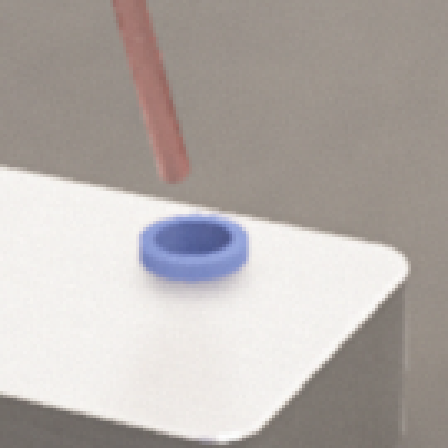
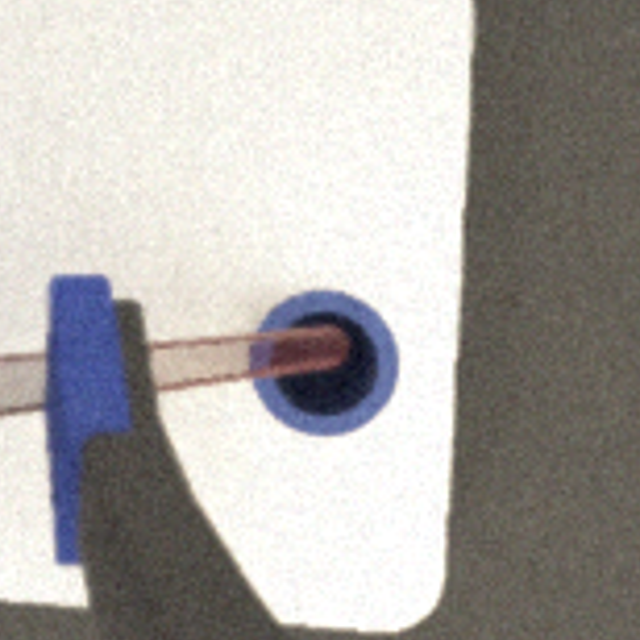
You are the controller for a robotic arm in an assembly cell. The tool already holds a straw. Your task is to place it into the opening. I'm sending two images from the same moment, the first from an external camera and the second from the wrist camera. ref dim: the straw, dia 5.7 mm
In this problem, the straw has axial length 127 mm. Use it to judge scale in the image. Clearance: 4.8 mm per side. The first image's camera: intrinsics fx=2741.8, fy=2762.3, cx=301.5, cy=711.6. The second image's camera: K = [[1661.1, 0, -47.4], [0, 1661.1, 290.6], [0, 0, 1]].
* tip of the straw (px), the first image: (175, 172)
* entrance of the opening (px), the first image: (193, 237)
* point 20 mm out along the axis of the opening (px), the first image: (190, 140)
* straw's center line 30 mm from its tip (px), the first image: (142, 52)
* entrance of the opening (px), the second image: (324, 364)
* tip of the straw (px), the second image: (328, 346)
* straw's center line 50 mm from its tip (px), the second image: (179, 364)
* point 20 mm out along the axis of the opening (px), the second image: (330, 374)
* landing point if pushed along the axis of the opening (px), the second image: (324, 341)
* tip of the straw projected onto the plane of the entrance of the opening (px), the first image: (177, 235)
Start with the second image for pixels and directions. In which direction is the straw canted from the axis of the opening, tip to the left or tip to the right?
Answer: right
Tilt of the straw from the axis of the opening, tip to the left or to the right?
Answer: right
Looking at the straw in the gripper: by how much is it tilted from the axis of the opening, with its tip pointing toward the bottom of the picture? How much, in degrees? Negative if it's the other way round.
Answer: 1
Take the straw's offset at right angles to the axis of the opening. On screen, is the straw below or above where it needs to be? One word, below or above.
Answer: above
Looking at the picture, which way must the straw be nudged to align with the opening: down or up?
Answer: Down
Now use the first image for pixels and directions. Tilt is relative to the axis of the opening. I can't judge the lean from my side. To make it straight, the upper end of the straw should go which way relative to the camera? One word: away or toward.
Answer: away
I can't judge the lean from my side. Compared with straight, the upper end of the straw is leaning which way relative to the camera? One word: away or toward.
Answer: toward
